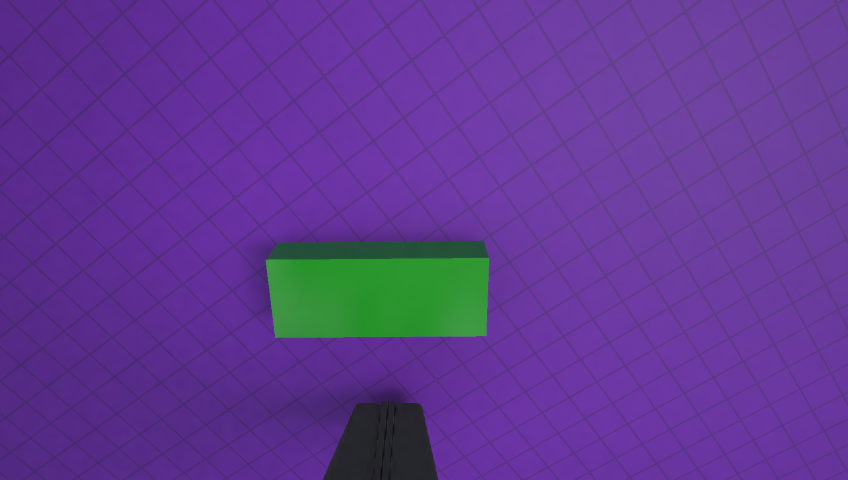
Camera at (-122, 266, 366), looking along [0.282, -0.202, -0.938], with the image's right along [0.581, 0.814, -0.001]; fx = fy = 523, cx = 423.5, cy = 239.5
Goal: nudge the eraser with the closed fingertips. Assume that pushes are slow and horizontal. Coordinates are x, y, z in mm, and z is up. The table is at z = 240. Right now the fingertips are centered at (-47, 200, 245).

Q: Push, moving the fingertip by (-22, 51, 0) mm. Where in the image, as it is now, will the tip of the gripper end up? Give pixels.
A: (497, 264)

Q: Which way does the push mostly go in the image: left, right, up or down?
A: up

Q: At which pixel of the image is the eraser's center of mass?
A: (380, 288)

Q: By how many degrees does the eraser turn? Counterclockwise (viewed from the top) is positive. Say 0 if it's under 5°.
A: 37

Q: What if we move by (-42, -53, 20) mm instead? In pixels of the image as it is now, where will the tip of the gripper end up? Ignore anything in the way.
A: (107, 462)
